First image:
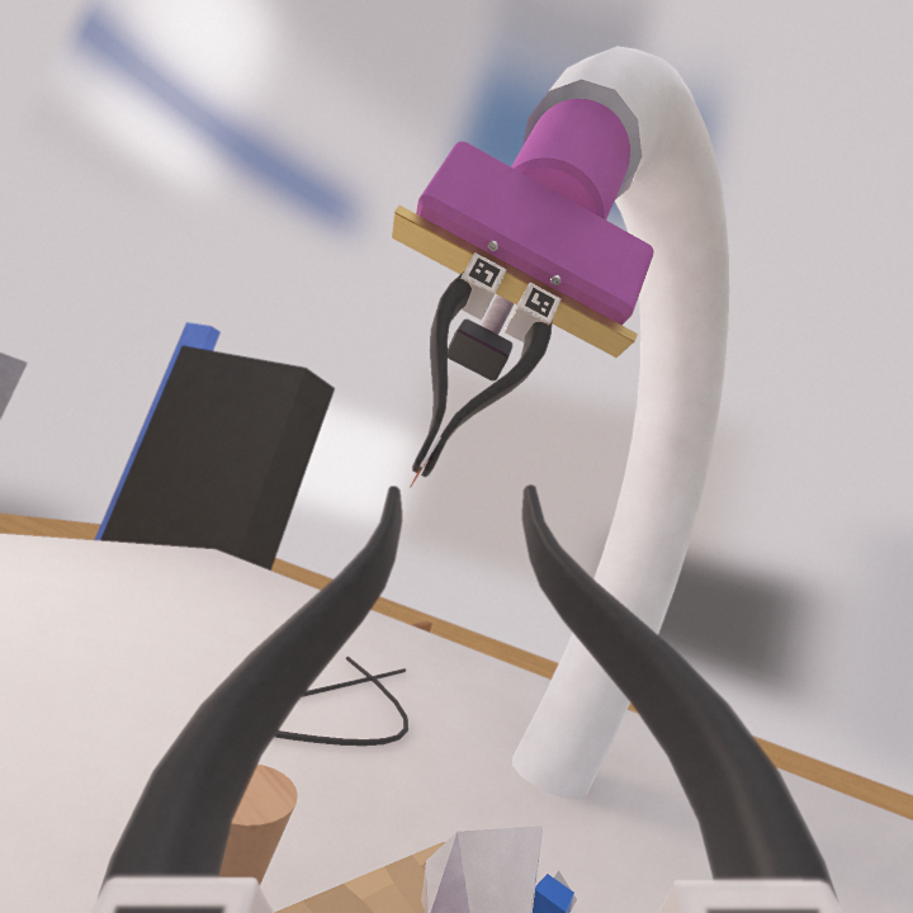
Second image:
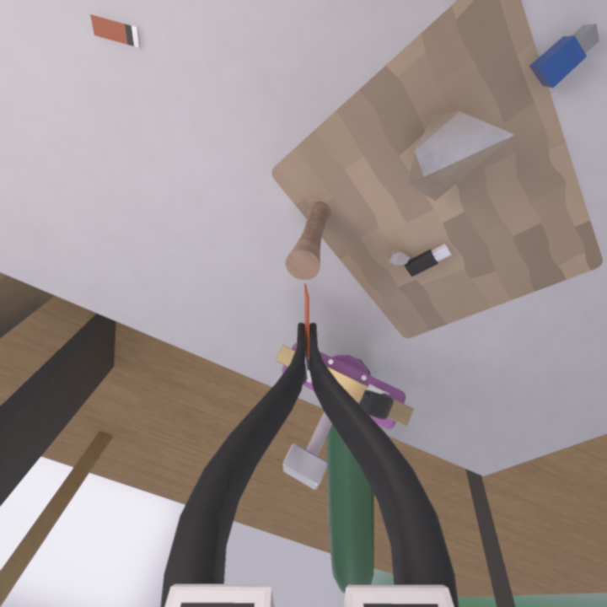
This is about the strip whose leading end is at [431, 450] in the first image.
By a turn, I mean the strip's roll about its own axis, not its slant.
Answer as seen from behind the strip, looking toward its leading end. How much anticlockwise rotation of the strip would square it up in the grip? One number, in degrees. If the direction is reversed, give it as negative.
-5
